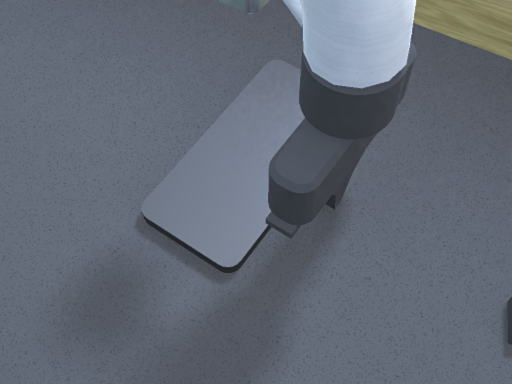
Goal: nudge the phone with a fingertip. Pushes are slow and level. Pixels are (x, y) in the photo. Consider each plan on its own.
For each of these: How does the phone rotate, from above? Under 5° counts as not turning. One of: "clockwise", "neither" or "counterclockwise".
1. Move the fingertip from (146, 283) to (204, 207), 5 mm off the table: neither
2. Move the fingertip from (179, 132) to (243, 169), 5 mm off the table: counterclockwise
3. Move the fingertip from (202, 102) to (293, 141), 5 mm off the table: clockwise
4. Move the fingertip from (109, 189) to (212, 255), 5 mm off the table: counterclockwise
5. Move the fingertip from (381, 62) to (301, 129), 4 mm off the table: neither
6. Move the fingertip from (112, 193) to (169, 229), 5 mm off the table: counterclockwise
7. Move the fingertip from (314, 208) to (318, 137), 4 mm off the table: counterclockwise
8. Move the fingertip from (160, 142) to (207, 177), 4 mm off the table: counterclockwise
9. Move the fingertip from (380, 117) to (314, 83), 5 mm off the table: counterclockwise
